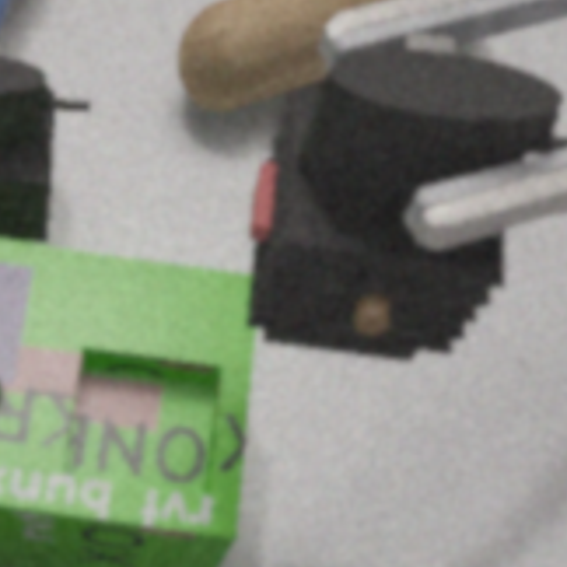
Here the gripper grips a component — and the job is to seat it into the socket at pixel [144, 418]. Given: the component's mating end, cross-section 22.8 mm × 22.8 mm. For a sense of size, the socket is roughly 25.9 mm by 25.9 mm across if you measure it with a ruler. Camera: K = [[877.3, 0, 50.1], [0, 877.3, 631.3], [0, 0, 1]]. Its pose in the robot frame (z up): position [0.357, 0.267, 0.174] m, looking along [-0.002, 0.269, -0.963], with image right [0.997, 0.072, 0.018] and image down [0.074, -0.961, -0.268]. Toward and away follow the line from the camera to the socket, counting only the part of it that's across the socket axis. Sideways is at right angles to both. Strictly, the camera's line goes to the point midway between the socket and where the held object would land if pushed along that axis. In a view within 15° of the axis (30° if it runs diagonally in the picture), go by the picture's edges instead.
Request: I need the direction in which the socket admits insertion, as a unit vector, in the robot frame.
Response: [0.00, 0.00, -1.00]

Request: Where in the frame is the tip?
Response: (337, 292)

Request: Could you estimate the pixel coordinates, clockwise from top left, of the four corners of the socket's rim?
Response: (81, 345), (223, 365), (209, 495), (61, 474)

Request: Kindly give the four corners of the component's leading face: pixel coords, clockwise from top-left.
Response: (273, 226), (409, 244), (405, 362), (263, 343)

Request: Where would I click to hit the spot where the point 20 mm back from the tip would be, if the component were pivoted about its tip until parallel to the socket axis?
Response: (387, 197)

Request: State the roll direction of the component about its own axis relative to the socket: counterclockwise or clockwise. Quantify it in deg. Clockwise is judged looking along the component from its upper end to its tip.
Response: 0°

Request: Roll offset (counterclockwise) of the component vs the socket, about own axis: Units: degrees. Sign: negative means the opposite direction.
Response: 0

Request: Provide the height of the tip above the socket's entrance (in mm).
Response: 23.0 mm

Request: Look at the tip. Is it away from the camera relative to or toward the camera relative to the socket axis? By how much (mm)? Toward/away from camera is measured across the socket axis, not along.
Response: Away, 18.9 mm

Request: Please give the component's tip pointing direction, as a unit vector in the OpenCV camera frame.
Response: [-0.02, 0.27, 0.96]

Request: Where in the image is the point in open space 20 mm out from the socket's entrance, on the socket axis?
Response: (159, 354)

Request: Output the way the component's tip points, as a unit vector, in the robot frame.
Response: [0.00, -0.01, -1.00]

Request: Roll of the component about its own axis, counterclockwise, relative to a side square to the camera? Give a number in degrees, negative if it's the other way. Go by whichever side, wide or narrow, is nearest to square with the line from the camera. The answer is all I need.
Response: 20

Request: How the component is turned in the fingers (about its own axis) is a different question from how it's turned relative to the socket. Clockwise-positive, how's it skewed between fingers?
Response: +27°

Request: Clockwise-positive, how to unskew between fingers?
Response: -27°

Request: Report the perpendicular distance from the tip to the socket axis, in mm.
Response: 29.2 mm
